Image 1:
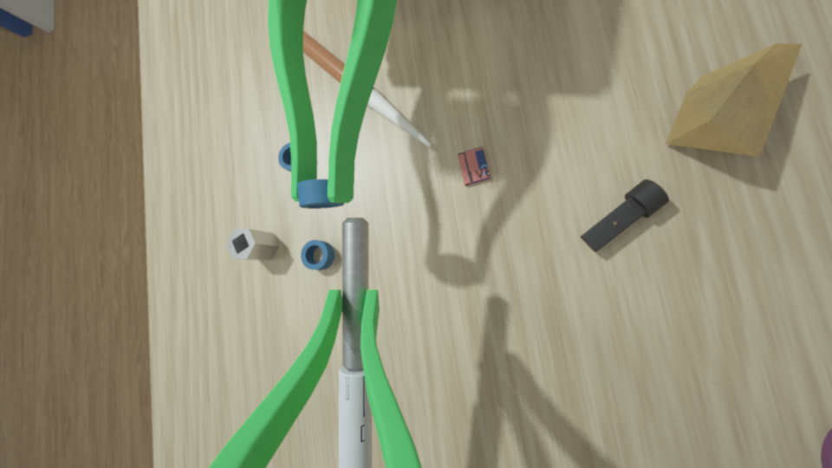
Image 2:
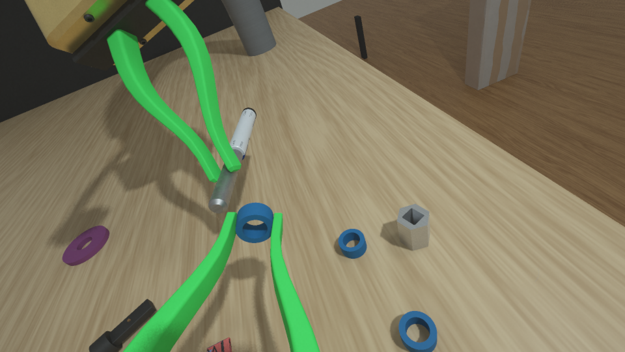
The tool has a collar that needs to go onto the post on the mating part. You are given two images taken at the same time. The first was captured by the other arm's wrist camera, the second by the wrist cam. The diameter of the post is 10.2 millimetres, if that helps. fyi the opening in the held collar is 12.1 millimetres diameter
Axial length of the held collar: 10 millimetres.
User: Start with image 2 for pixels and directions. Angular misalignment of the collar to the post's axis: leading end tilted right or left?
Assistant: Left
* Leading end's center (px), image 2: (255, 216)
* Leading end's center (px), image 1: (322, 206)
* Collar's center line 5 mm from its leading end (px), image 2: (255, 222)
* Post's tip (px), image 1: (355, 217)
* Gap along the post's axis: 5.2 mm
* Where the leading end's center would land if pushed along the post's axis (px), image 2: (256, 209)
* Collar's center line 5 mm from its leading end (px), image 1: (321, 194)
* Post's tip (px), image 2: (217, 208)
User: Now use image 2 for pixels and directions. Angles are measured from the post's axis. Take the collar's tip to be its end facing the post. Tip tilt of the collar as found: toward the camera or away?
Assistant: As found, the tip is tilted 2° away from the camera.
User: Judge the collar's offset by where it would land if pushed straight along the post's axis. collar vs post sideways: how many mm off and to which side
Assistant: 19.7 mm, right
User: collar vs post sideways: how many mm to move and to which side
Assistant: 19.7 mm, left
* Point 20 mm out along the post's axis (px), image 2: (207, 236)
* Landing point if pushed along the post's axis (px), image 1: (322, 218)
